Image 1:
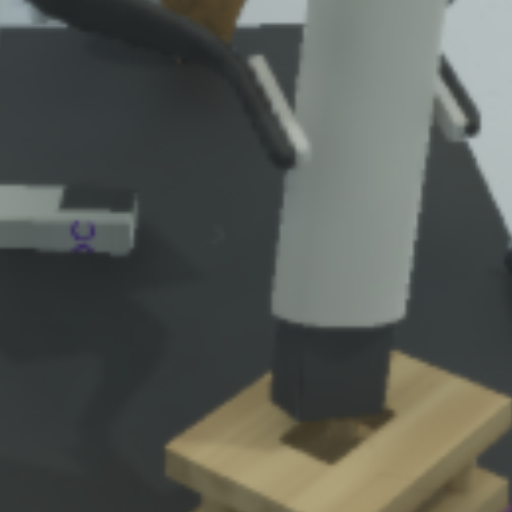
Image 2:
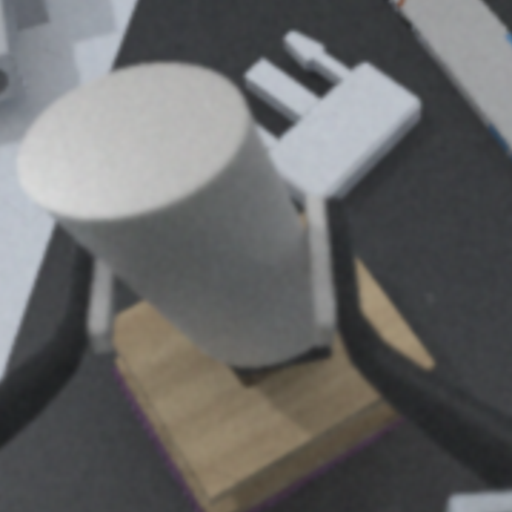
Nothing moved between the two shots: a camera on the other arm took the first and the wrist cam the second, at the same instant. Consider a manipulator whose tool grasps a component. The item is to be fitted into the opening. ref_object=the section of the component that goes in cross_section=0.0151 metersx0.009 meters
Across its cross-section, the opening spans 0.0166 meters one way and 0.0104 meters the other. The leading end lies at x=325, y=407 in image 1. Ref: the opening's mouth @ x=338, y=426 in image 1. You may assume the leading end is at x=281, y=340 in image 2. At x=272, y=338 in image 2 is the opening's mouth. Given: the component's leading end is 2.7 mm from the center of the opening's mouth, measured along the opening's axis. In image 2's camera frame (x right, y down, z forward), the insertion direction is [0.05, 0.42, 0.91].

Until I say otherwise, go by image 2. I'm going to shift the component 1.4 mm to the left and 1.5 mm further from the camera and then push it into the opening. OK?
No. Tilt the component's back end 11 deg to the right and 11 deg further from the camera, pivoting on its leading end. Turn it 23 deg anticlockwise, as seen from its back end. Then make that move, and slide it straight in.
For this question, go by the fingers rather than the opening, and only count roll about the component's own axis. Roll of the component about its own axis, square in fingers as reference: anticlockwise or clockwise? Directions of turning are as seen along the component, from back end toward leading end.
Anticlockwise
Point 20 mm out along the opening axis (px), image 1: x=337, y=310
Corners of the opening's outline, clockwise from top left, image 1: x=275, y=440, x=344, y=389, x=399, y=413, x=332, y=466
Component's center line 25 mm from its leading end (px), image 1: x=346, y=245
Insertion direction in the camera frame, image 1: [0.02, 0.89, 0.46]
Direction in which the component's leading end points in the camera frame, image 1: [-0.11, 0.96, 0.24]
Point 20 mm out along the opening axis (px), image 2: x=275, y=280
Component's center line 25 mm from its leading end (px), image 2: x=248, y=296
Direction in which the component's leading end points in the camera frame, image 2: [0.25, 0.24, 0.94]
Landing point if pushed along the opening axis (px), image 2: x=281, y=347
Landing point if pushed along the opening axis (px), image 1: x=326, y=422
